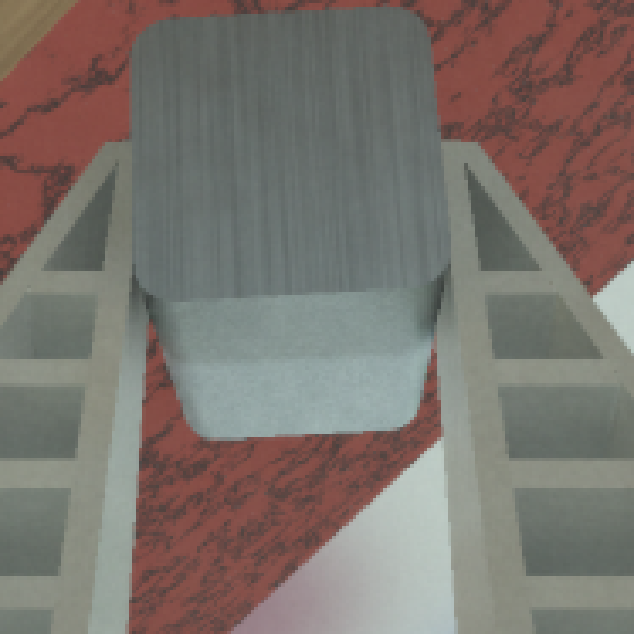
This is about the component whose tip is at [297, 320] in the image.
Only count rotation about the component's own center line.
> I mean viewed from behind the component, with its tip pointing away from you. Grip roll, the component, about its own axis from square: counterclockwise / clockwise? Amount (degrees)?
3.0 deg counterclockwise
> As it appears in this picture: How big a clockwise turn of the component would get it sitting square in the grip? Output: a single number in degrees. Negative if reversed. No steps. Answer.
3.0
